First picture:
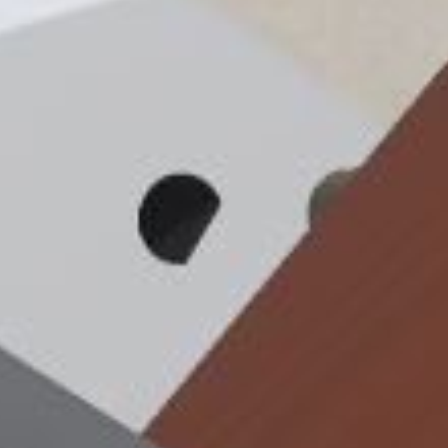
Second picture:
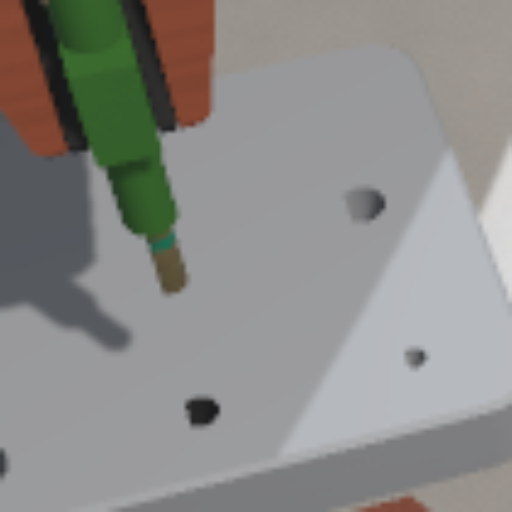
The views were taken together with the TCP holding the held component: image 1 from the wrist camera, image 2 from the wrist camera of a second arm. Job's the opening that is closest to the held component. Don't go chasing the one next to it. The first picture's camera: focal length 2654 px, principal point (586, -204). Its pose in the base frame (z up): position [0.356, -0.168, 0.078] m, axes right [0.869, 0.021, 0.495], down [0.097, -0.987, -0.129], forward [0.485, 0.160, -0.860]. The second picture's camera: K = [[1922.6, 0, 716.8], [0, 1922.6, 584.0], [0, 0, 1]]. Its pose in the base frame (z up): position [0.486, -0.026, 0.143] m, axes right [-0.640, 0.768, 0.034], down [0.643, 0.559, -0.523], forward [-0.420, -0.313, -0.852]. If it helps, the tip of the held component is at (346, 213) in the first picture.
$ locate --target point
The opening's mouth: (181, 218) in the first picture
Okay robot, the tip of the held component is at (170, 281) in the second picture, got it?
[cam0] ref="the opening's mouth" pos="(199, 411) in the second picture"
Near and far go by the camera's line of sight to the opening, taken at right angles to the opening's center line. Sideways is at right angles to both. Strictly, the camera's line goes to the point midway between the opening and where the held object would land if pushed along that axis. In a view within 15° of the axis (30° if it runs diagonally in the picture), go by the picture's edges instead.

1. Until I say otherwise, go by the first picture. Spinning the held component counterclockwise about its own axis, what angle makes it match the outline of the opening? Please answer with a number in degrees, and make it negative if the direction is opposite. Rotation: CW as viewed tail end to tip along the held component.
0
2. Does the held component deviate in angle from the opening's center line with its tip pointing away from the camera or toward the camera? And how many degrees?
Hard to tell from this view: somewhere between 20° toward and 14° away. I'd look again from closer, or from another side.
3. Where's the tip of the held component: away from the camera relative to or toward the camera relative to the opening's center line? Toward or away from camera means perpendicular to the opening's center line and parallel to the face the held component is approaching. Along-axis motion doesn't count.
Toward
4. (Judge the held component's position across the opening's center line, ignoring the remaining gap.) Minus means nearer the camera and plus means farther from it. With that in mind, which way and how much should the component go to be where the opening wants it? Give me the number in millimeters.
+1.4 mm
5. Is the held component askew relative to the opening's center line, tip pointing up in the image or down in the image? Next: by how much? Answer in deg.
Can't tell exactly from this view: probably between 25° up and 10° down. I'd look again from closer, or from another side.
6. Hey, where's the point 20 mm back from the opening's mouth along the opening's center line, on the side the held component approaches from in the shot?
(332, 222)
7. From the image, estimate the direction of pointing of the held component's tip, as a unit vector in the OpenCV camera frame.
[-0.49, 0.13, 0.86]
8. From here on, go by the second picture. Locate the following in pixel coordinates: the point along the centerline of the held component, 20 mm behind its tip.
(133, 162)
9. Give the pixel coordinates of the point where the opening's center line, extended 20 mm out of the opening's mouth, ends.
(167, 312)
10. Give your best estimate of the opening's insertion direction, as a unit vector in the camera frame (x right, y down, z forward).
[-0.03, 0.52, 0.85]
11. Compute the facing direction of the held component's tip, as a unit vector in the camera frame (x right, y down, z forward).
[-0.03, 0.52, 0.85]
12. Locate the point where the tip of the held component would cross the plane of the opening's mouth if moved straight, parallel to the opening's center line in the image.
(210, 406)
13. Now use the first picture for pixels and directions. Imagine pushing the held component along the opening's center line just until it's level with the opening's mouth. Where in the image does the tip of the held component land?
(156, 210)
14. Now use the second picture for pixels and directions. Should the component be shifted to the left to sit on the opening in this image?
Yes
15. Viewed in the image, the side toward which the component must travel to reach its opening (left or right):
Left
